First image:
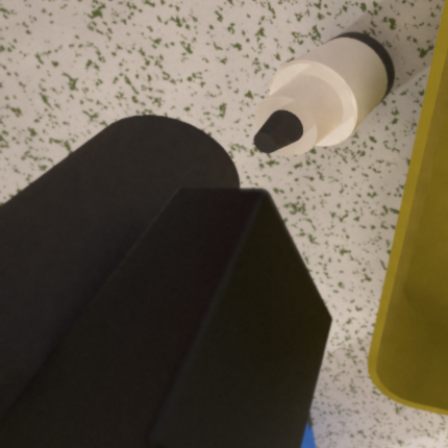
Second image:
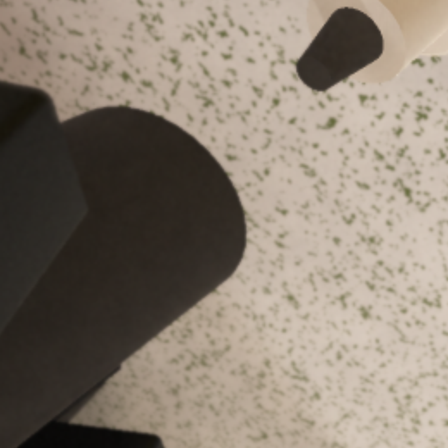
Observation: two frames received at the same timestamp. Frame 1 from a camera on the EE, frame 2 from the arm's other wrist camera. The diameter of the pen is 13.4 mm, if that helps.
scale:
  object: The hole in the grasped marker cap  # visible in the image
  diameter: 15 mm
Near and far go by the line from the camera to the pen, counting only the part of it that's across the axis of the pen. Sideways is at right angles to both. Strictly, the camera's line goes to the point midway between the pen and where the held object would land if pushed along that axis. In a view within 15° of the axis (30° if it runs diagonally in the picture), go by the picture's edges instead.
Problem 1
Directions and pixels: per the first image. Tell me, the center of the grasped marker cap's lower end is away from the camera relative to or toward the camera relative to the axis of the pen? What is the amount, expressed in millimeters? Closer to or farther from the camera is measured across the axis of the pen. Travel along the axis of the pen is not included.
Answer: away, 0.6 mm
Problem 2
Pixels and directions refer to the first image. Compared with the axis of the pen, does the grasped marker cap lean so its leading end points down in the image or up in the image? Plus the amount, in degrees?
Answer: up, 8°
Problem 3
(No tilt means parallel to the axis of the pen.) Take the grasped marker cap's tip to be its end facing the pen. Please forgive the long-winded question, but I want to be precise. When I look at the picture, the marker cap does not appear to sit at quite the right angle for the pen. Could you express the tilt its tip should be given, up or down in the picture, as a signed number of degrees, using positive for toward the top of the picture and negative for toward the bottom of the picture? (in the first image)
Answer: -8°
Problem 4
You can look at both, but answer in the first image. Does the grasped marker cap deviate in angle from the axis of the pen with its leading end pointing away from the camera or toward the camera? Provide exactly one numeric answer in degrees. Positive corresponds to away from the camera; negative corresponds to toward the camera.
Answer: +12
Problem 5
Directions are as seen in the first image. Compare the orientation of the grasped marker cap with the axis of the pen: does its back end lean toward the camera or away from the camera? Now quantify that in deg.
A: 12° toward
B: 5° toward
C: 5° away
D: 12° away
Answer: A
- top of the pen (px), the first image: (264, 143)
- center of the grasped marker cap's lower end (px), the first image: (169, 176)
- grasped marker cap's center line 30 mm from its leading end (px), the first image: (58, 307)
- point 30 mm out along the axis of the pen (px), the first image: (161, 223)
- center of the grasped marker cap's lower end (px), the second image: (153, 203)
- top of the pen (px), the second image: (313, 74)
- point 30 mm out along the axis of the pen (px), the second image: (118, 251)
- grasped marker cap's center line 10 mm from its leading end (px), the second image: (69, 252)
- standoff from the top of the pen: 21.9 mm
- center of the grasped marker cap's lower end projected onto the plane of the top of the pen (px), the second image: (286, 85)
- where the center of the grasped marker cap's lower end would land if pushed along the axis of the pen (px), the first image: (244, 125)
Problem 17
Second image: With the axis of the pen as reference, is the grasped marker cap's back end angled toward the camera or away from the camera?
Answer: toward
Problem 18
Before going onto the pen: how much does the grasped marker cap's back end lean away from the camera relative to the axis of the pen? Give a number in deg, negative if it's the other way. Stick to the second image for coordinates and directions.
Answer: -12
